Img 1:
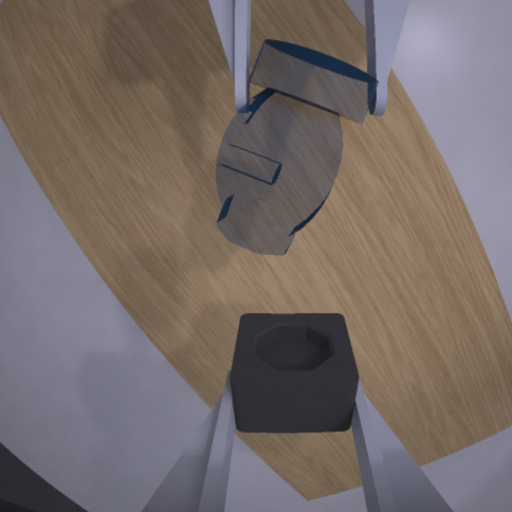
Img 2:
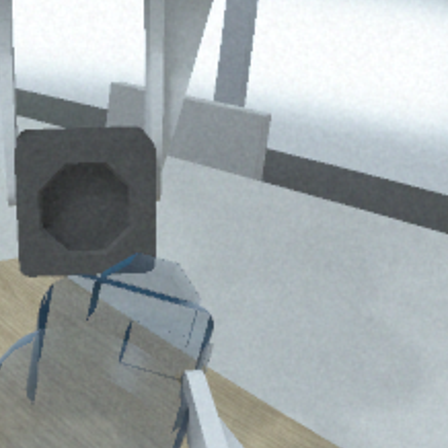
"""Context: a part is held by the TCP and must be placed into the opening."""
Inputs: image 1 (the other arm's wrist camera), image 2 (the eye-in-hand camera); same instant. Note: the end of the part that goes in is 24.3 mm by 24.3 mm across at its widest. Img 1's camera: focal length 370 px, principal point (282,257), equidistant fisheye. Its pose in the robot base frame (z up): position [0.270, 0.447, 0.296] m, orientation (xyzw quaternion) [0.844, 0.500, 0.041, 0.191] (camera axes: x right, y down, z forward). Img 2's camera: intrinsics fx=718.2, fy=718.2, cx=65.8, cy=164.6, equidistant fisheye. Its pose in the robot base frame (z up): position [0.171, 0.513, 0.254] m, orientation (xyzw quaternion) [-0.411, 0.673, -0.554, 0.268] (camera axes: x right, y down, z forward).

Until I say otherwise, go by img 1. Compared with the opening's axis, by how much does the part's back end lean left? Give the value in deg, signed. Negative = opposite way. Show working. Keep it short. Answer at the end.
Tip at (253,237)
50 mm back along its center line: (308,91)
If it were straight, that would be at (250,81)
The difference has a component of 58.4 px right
At about 3.35 px/mm, that's 58.4 / 3.35 = 17.4 mm
Its back end leans asin(17.4 / 50) = 20° that way, so its tip points left
=> -20
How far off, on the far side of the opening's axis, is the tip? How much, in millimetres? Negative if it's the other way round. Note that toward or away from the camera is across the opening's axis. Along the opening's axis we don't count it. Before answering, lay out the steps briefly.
Img 1: tip at (253,237), opening at (293,344)
Img 2: tip at (149,301), opening at (86,209)
Let g be the gap along the axis, d the offset away from img 1's camera, and s the offset to the right in img 1
s ≈ -12.9 mm
In img 1 it looks 34.5 mm out along the axis: 0.79 g + 0.61 d + 0.04 s = 34.5
In img 2 it looks 24.7 mm out along the axis: 0.27 g + 0.96 d - 0.12 s = 24.7
Solving: g = 32.8 mm, d = 14.9 mm
=> +14.9
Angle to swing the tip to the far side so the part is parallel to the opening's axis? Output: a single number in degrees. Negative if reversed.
0
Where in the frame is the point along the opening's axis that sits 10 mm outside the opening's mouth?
(294,319)
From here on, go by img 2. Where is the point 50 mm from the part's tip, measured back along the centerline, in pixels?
(86,406)
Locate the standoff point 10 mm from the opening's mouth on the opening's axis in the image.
(88,219)
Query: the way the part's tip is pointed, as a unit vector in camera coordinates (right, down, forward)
[0.33, -0.22, 0.92]
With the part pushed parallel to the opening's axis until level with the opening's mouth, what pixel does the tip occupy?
(134,257)
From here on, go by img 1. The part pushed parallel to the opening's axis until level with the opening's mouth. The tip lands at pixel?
(256,320)
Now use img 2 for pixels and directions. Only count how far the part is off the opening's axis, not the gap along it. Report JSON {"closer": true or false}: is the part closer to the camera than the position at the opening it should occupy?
{"closer": false}
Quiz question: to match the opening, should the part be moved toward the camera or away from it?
Toward it
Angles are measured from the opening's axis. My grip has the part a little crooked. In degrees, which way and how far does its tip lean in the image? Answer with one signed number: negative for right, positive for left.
-20°
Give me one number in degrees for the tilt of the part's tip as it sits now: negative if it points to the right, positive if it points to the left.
-20°
